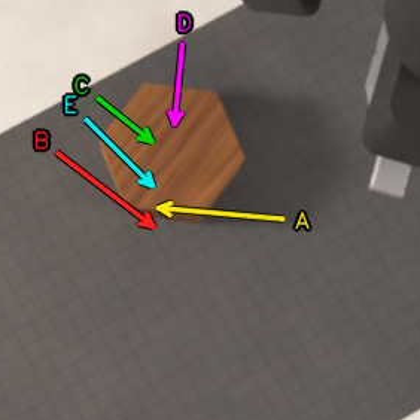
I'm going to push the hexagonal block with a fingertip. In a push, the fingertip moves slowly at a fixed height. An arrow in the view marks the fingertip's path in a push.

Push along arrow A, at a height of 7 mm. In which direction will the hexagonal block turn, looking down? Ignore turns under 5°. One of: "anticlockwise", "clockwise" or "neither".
clockwise
